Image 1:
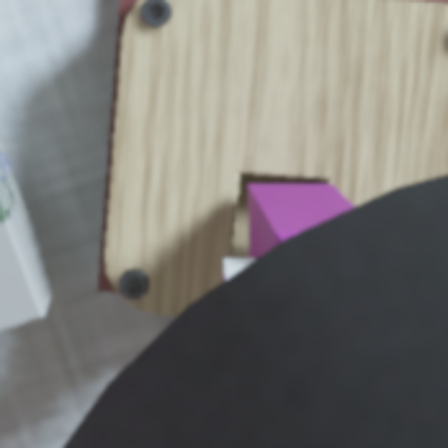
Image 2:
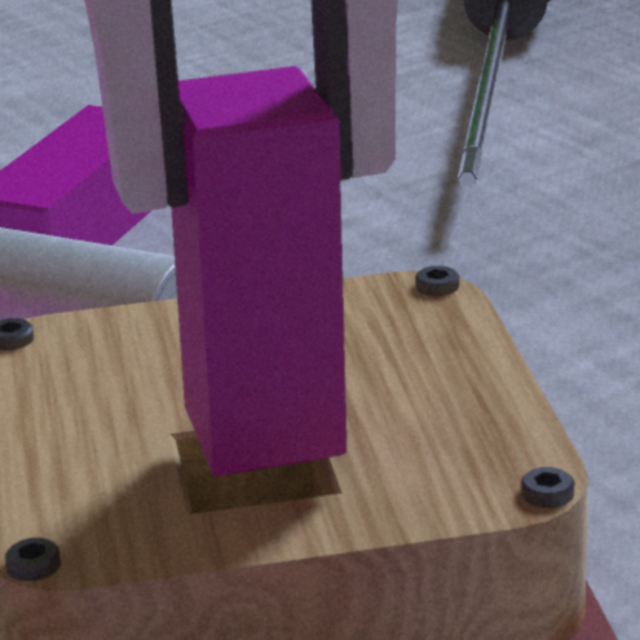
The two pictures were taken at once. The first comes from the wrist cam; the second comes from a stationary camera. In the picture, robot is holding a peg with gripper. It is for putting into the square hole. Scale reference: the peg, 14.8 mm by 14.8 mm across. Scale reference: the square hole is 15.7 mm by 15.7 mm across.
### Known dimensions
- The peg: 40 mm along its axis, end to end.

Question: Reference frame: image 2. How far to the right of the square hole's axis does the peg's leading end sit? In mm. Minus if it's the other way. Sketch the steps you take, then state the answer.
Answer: Tip at x=264, y=434, square hole at x=253, y=462
Gap along the axis ≈ 3.4 mm
Pushed straight in, it lands at x=266, y=461
Its miss has a component of 12.9 px to the right
Scale that way ≈ 9.01 px/mm
Offset = 12.9 / 9.01 = 1.4 mm
So: 1.4
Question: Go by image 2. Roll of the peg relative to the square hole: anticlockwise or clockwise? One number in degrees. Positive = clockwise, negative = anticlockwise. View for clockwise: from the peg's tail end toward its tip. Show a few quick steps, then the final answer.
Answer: Across its tip, its midline runs from x=204, y=444 to x=323, y=425
Matched to the square hole, that would run from x=203, y=442 to x=324, y=427
So it's rolled about 5° anticlockwise
So: -5
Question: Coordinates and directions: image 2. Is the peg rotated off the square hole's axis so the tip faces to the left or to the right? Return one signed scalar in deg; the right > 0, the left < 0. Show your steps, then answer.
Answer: Tip at x=264, y=434
30 mm back along its center line: x=252, y=187
If it were straight, that would be at x=248, y=187
The difference has a component of 4.3 px to the right
At about 9.67 px/mm, that's 4.3 / 9.67 = 0.4 mm
Its tail end leans asin(0.4 / 30) = 1° that way, so its tip points to the left
So: -1
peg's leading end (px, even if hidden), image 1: x=289, y=224
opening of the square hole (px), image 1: x=279, y=220
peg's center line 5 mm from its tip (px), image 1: x=293, y=230
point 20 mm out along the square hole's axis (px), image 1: x=293, y=245
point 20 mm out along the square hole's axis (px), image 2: x=242, y=303
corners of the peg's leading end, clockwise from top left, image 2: x=191, y=414, x=307, y=395, x=339, y=456, x=218, y=476
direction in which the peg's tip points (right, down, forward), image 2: [0.04, 0.89, 0.45]
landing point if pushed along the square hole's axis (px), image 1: x=287, y=220
